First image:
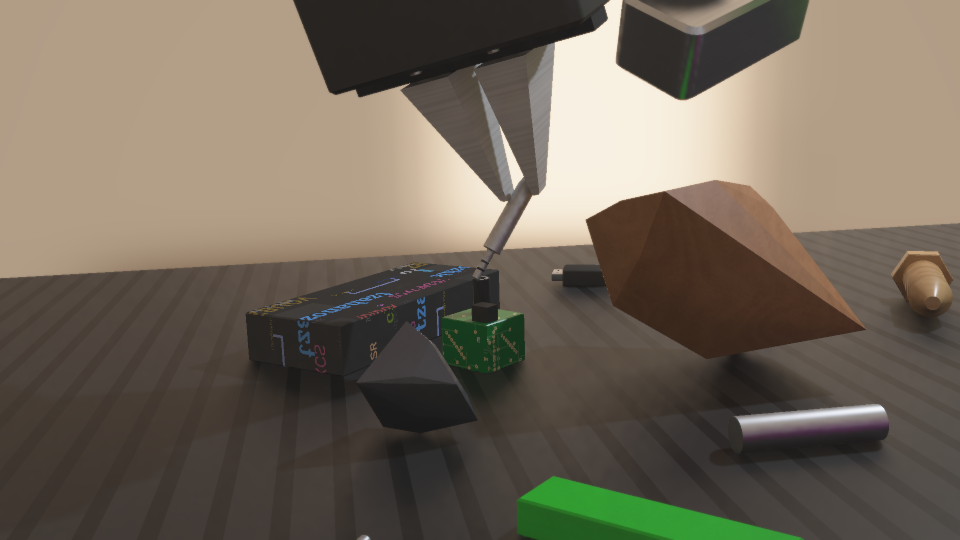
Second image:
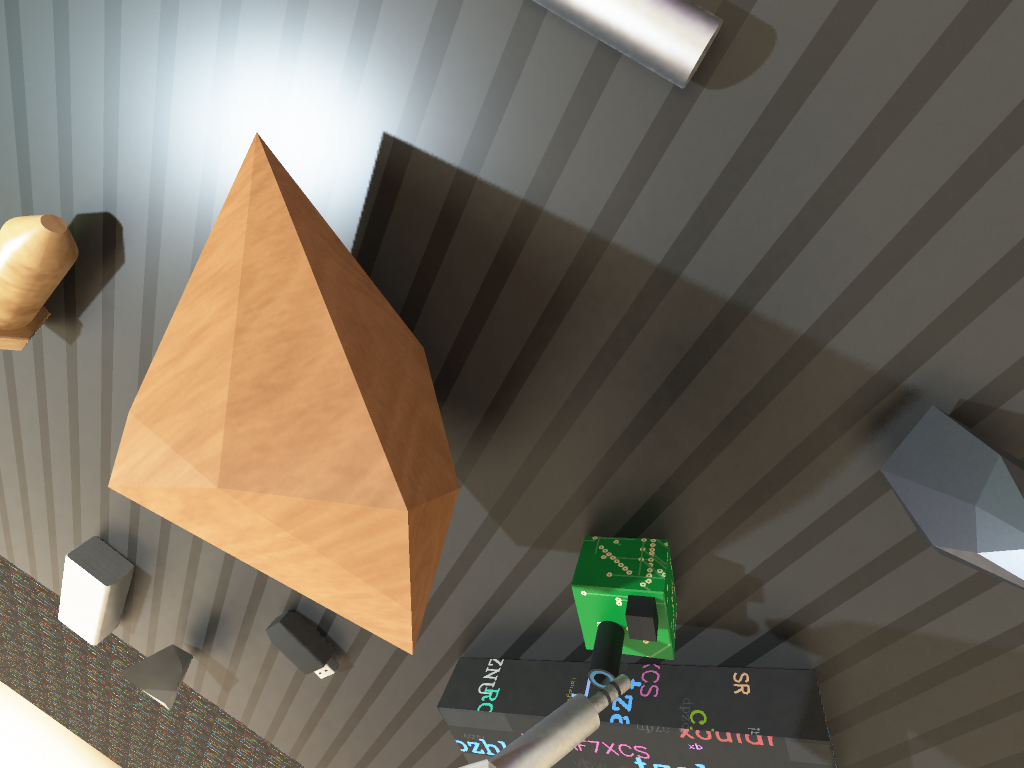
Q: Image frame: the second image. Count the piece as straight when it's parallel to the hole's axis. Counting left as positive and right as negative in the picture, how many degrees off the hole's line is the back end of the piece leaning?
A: 34°
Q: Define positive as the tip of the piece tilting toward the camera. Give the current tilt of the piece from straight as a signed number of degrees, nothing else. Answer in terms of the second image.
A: -7
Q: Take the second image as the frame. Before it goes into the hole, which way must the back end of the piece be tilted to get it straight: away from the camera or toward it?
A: The back end must be tilted 7° away from the camera.
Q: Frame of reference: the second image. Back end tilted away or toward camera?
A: toward
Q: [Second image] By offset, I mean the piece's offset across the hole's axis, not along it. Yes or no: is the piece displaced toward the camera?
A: Yes
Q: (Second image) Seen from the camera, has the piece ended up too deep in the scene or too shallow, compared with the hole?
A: Too shallow
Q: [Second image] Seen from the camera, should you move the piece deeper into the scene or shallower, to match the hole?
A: Deeper
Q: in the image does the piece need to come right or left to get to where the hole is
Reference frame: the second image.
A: left
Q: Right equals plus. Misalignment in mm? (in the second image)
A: 5.8 mm
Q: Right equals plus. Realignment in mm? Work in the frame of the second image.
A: -5.8 mm
